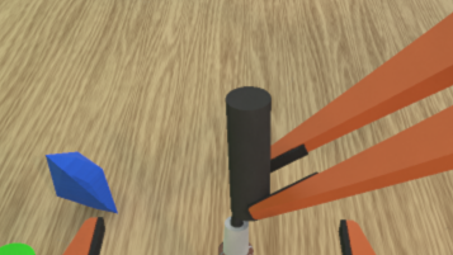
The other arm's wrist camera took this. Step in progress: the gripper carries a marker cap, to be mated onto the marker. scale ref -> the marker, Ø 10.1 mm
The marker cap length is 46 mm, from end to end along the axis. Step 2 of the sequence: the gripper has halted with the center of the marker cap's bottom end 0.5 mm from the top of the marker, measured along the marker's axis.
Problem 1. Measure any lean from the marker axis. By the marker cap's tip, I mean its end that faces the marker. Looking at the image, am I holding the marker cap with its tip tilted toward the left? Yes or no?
No
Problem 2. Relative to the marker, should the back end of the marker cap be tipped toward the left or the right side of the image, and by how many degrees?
Toward the right side, 3 degrees
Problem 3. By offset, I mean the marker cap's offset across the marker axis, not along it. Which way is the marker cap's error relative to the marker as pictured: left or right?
Right
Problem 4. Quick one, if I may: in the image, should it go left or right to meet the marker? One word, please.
left
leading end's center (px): (250, 208)
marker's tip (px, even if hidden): (237, 204)
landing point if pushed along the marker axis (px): (250, 209)
